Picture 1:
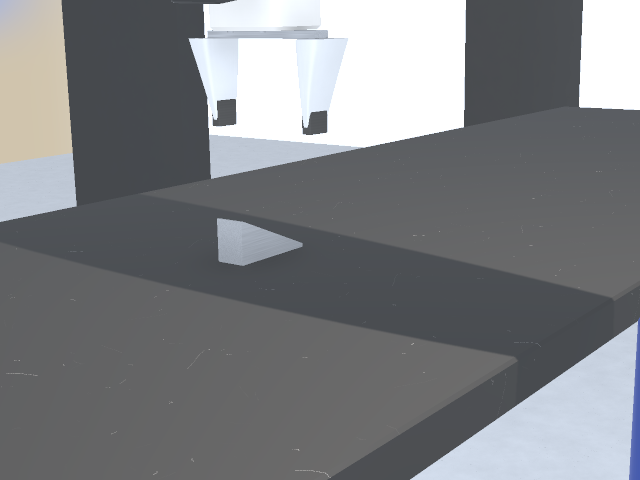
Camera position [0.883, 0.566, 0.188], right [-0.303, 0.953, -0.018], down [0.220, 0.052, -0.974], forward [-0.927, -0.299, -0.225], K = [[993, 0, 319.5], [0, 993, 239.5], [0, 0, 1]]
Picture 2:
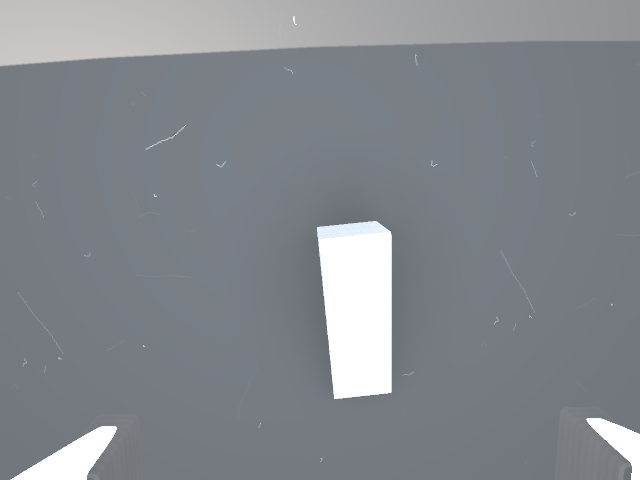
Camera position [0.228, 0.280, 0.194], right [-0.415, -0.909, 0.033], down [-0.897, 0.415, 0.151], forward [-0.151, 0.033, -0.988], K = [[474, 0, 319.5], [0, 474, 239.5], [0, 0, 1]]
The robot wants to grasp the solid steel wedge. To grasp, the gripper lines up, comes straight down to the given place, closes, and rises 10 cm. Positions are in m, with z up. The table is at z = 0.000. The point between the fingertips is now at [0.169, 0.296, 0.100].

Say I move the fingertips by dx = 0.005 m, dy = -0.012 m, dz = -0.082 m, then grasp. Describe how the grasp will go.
It's held firmly, and lifts cleanly.

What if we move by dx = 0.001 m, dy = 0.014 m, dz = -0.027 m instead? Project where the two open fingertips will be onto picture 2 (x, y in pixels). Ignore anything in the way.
[127, 413] and [455, 408]

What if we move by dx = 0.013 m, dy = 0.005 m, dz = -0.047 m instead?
[159, 332] and [447, 329]
